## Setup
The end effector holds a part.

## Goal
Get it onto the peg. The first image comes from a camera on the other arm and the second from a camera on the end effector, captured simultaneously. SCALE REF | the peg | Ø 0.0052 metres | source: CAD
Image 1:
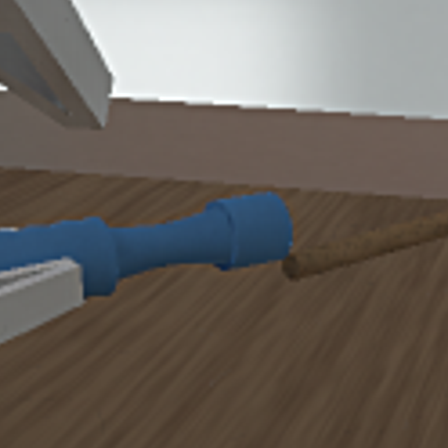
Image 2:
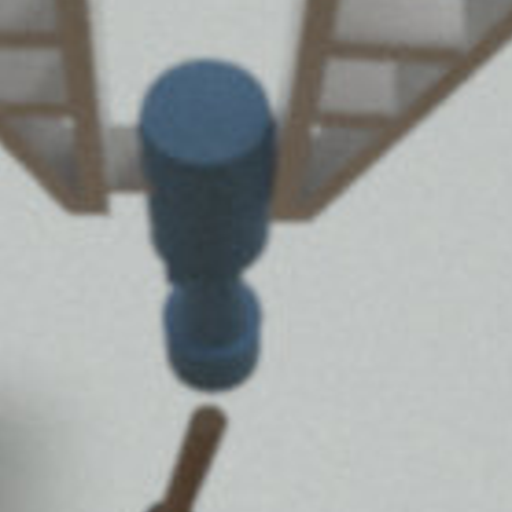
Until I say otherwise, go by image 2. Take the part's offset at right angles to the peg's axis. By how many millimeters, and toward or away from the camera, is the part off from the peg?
8.4 mm away from the camera.
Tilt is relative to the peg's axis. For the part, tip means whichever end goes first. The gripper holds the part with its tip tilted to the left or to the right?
The tip is tilted to the right.
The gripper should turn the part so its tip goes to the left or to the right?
So the tip goes to the left.
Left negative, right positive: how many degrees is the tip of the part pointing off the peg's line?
8°
